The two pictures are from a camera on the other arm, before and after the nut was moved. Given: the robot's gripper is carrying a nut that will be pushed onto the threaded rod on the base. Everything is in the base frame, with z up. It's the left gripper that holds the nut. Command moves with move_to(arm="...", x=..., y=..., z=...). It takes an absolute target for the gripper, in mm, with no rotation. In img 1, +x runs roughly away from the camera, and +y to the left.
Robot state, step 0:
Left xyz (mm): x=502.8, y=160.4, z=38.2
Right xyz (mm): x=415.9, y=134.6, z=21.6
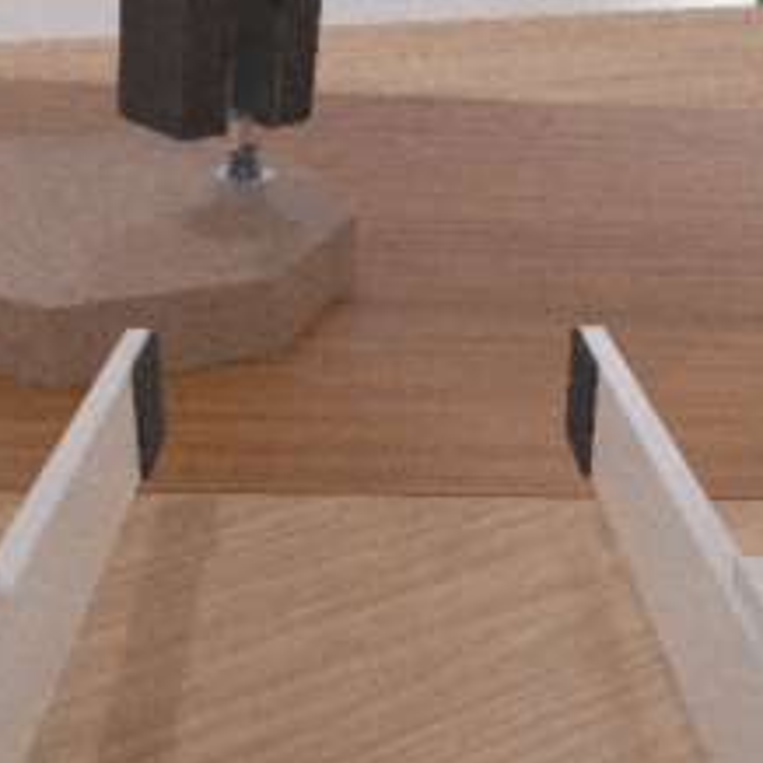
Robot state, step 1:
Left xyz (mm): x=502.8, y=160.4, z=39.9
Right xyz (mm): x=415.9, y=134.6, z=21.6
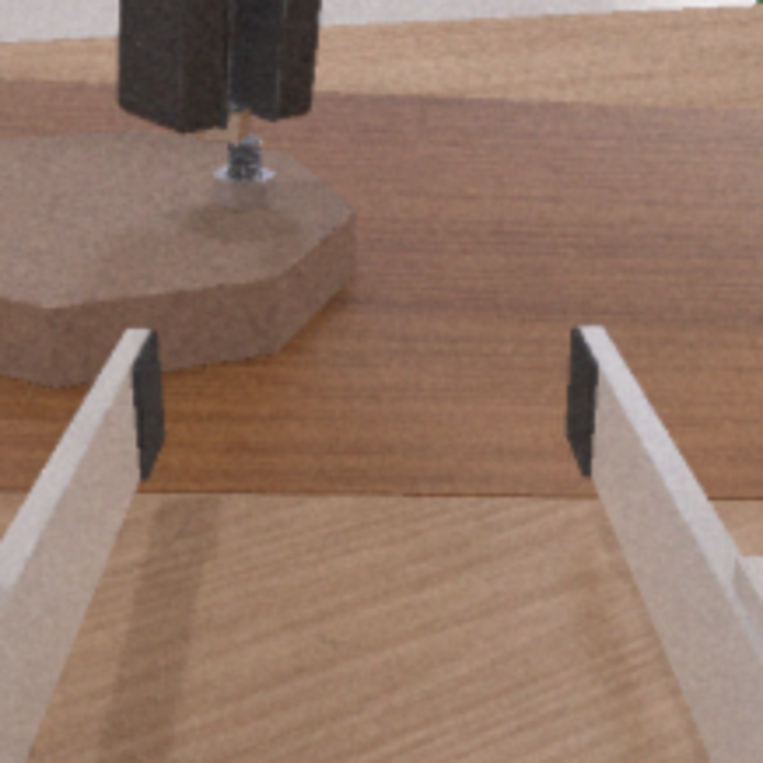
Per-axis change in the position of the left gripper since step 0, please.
x=0.0, y=0.0, z=1.7

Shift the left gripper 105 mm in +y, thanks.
move_to(arm="left", x=502.8, y=265.4, z=39.9)
